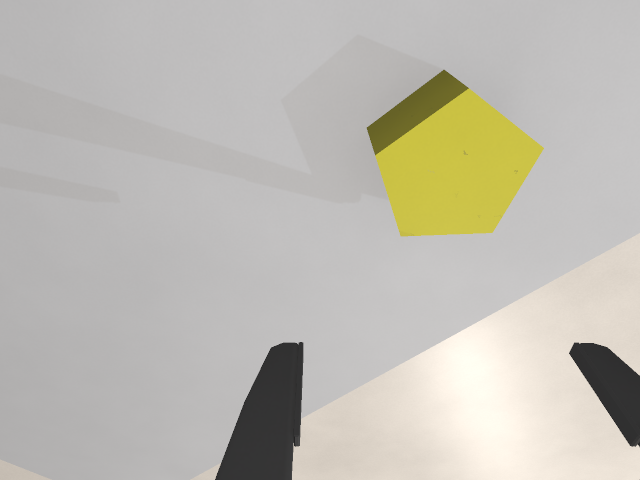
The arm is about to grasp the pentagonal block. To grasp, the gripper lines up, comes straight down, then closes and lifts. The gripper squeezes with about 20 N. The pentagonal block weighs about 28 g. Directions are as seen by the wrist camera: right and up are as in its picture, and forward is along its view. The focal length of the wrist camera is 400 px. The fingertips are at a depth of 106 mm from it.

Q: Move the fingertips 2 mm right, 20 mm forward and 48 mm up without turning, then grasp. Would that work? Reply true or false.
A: true
